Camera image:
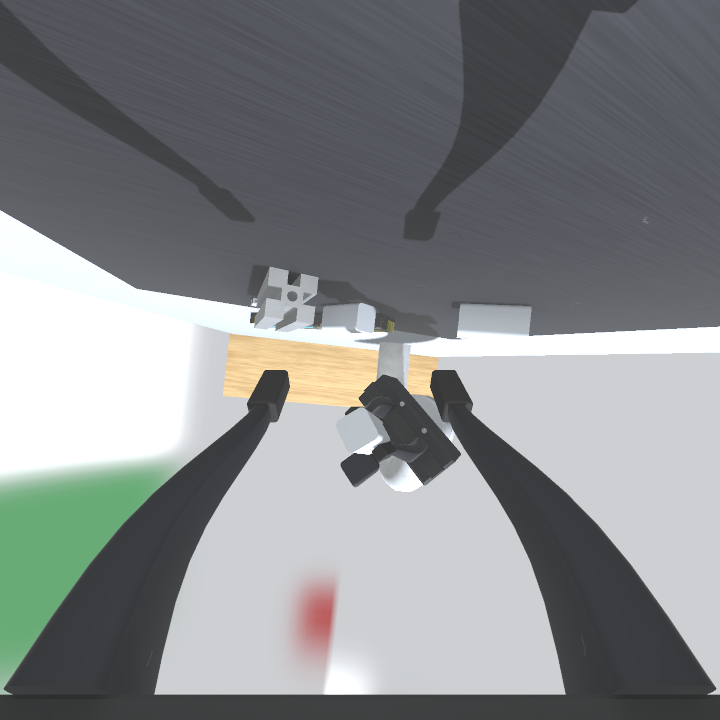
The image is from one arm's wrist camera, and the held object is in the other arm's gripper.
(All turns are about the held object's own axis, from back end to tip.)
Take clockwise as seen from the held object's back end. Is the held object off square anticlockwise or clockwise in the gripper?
Anticlockwise
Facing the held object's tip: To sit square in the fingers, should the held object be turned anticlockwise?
Yes
